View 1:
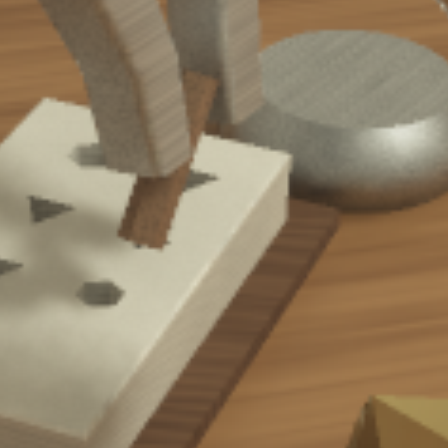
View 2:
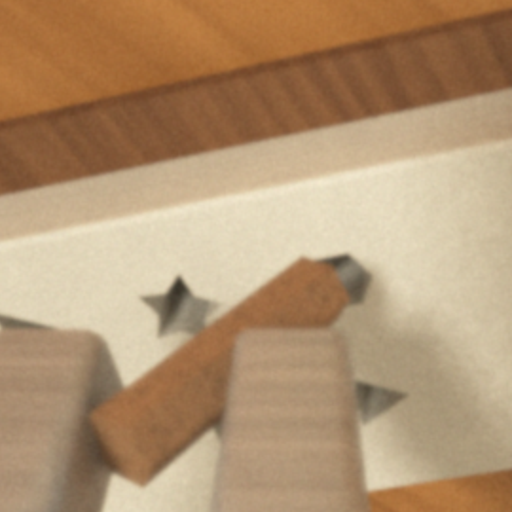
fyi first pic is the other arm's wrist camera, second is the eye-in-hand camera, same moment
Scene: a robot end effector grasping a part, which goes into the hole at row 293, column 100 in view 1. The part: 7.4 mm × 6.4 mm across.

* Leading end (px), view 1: (139, 242)
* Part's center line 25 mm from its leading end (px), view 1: (191, 87)
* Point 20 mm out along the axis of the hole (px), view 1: (102, 186)
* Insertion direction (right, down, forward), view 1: [-0.02, 0.82, 0.57]
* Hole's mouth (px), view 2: (338, 282)
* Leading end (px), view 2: (319, 288)
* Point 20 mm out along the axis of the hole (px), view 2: (329, 391)
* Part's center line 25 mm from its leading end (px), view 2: (139, 433)
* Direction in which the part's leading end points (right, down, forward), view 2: [0.52, -0.55, 0.65]
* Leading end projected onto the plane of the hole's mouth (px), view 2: (325, 232)
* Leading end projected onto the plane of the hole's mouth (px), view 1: (138, 304)
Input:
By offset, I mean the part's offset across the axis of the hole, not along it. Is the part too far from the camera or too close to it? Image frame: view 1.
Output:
Too close to the camera, by 2.7 mm.
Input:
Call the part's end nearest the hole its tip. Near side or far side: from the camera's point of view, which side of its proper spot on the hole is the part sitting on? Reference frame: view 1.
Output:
Near side
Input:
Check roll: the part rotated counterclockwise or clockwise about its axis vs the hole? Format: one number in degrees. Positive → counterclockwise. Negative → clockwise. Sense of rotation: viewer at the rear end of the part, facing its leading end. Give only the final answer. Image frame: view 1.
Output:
-12
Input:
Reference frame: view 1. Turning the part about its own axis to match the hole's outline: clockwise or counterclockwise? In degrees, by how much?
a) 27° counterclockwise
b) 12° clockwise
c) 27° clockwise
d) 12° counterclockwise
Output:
d
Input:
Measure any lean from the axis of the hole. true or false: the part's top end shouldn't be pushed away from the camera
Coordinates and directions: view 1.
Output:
true
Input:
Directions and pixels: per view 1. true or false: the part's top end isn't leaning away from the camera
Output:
false
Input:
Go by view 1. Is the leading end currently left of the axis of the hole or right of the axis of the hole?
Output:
Right
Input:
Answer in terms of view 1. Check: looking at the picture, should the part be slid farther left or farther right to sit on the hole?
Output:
Farther left
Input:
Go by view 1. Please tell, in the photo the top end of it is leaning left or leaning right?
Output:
right
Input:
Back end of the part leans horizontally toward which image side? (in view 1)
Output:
Right
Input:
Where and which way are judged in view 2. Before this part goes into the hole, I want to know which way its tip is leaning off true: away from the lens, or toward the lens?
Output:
Toward the lens
